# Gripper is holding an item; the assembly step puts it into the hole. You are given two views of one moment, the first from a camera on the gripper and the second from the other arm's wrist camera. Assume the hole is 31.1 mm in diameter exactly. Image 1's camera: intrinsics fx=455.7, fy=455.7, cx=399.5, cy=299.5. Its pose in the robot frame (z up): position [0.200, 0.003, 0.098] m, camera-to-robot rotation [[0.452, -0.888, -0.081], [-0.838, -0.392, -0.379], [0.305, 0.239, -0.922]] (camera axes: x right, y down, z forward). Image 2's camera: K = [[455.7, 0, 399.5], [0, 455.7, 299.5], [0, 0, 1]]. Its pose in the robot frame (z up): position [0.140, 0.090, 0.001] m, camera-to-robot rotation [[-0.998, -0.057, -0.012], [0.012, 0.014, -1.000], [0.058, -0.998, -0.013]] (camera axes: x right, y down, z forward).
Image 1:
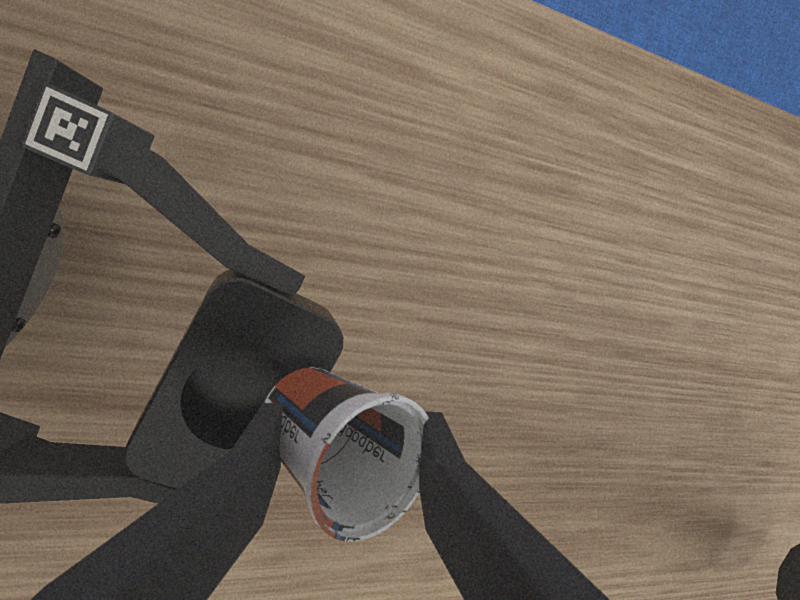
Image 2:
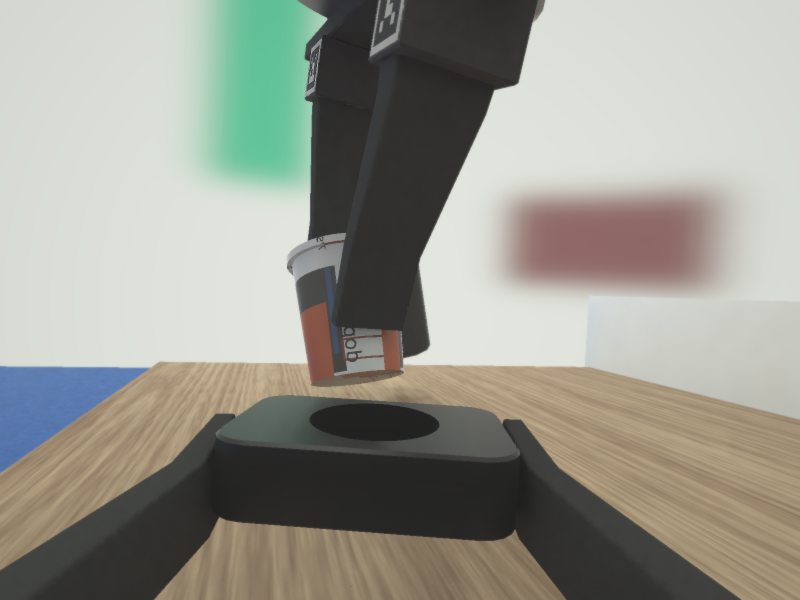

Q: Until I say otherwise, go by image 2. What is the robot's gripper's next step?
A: Tilt the item's rear end 10.2 degrees to the right and 18.2 degrees nearer to the camera, pivoting on its leading end. Shift the item 4.9 mm to the right and 16.8 mm nearer to the camera. Then slide it straight in.
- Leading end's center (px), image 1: (304, 411)
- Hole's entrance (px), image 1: (240, 400)
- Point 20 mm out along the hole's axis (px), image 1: (238, 436)
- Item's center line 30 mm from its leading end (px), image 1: (362, 456)
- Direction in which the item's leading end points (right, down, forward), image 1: [-0.62, -0.17, 0.77]
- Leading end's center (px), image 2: (358, 378)
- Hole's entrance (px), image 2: (375, 419)
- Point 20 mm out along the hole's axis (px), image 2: (379, 336)
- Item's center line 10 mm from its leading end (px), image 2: (354, 343)
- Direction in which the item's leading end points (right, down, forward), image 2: [0.14, 0.95, -0.28]
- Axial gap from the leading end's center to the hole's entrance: 6.4 mm
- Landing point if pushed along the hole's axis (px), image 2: (357, 401)
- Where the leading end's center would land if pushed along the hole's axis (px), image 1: (302, 401)
